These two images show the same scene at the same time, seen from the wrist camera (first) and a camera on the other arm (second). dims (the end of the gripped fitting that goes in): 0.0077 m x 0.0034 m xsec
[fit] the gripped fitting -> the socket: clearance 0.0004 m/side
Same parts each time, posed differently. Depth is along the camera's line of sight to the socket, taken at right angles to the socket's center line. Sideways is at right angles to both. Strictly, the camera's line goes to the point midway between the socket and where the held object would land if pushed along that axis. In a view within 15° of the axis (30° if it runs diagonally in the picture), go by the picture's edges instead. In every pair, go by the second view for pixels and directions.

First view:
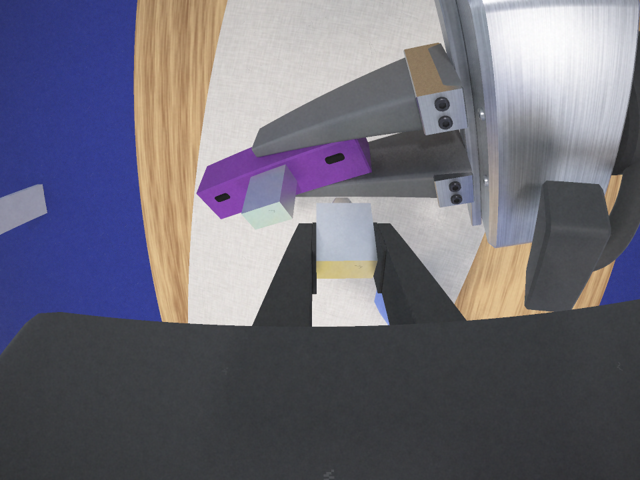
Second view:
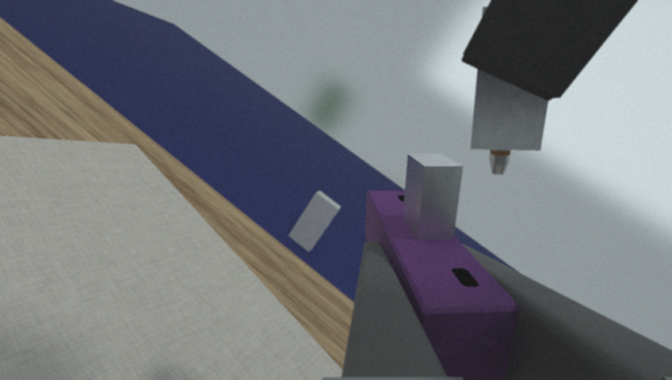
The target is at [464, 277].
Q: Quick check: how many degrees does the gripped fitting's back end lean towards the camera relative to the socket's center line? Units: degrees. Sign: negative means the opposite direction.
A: 3
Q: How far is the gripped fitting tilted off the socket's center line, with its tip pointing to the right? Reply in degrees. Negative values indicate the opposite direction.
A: 2

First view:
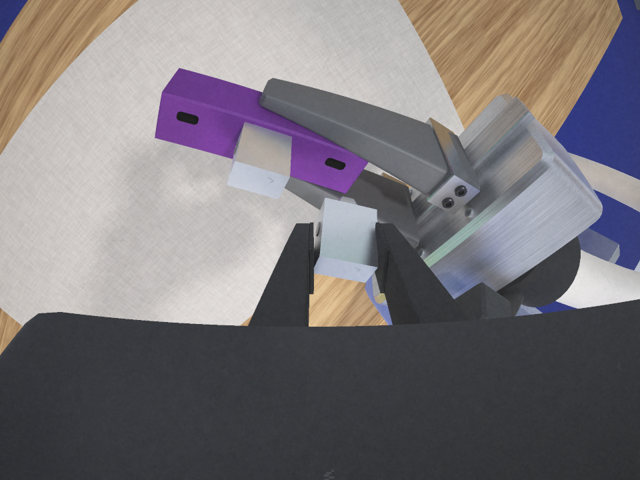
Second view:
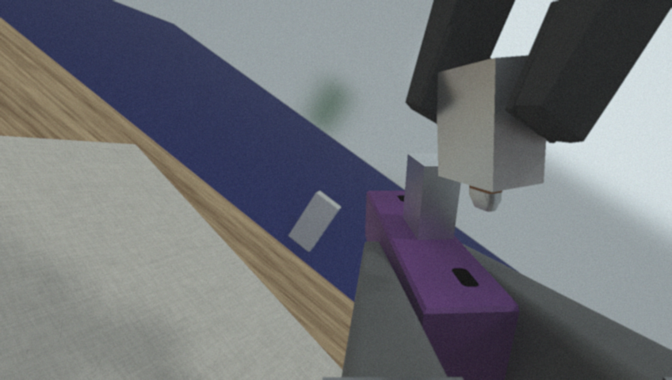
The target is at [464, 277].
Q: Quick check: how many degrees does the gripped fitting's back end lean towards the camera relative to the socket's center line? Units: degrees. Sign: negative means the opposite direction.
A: -1
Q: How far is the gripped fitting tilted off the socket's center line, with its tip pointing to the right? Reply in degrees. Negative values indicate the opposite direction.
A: 7

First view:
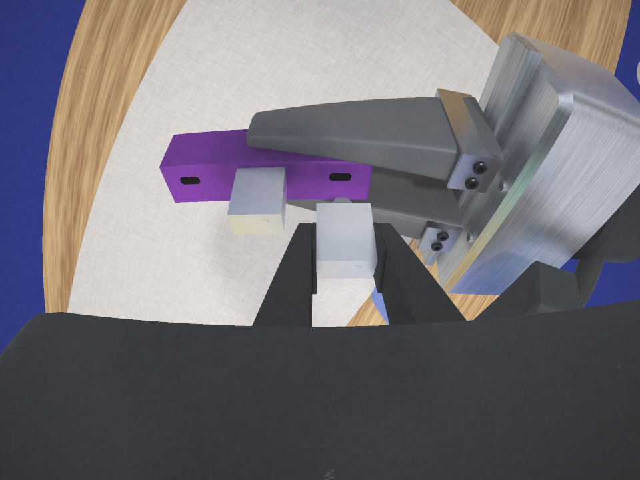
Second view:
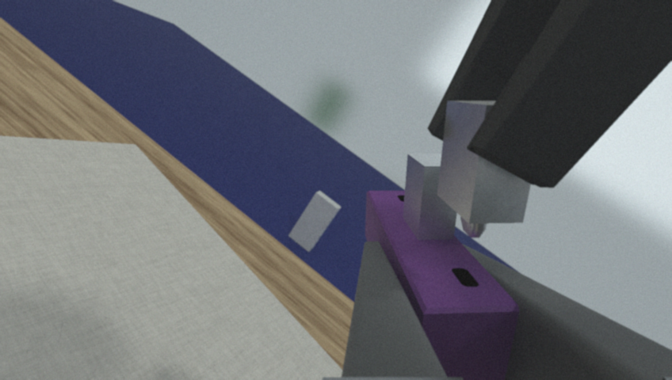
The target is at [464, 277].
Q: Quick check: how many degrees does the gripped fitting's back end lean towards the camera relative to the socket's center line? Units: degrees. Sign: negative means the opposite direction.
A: 0
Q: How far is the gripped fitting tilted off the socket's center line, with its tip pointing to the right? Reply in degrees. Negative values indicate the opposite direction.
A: 0

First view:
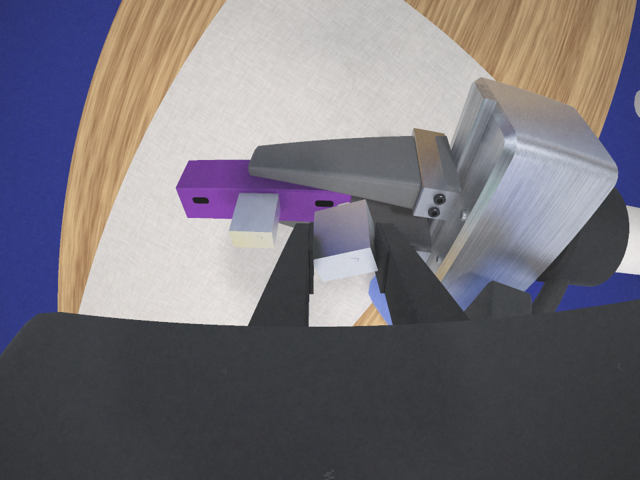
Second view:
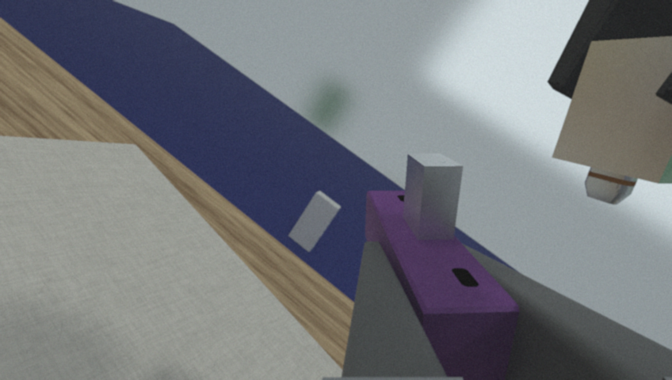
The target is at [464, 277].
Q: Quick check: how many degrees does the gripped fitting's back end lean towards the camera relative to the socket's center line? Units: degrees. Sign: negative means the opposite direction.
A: -4
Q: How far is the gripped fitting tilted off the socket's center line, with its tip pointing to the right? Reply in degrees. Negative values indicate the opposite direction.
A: -6

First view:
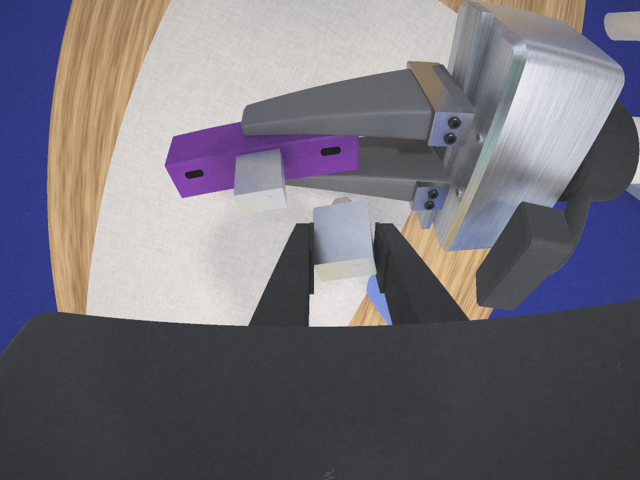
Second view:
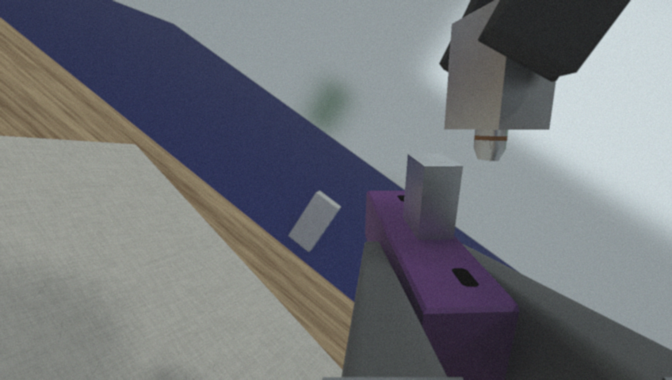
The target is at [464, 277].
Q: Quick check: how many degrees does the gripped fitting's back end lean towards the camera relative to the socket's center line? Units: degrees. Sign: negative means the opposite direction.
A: -6
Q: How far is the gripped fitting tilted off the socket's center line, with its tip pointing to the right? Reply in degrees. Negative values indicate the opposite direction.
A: 3
